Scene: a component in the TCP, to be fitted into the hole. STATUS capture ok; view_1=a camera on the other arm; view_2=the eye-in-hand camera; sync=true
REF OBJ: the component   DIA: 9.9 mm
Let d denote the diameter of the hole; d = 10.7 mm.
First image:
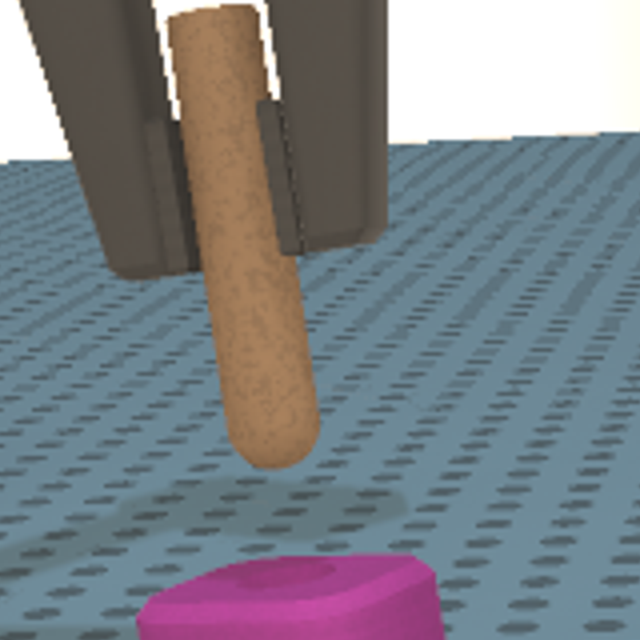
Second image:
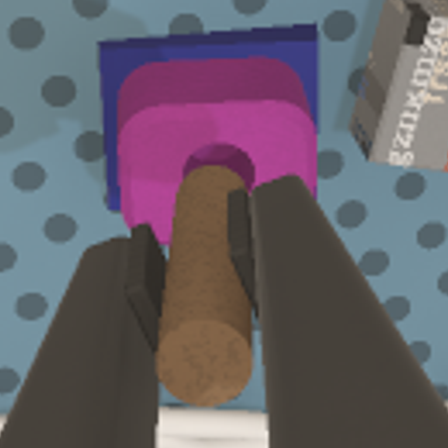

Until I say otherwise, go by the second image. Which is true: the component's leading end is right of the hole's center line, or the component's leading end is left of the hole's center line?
left
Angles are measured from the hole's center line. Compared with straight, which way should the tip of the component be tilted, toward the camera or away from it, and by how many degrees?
Toward the camera, 8°
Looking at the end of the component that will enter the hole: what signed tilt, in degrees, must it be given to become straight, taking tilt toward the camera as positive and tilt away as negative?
8°
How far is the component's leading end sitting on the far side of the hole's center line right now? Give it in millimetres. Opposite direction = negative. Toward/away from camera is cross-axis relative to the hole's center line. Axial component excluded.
-3.9
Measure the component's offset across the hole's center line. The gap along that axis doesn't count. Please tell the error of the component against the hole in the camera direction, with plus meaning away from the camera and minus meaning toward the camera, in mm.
-3.9 mm
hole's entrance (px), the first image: (286, 576)
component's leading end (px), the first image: (280, 469)
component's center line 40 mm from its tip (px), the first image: (223, 91)
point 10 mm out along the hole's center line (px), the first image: (270, 483)
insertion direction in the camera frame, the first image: [0.15, 0.97, 0.19]
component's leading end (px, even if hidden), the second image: (213, 188)
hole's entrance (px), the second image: (218, 175)
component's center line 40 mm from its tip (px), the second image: (206, 325)
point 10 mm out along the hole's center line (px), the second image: (223, 210)
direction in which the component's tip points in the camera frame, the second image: [0.02, -0.31, 0.95]
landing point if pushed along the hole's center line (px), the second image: (208, 152)
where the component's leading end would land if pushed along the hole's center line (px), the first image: (296, 567)
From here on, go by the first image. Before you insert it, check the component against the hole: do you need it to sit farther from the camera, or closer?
Closer
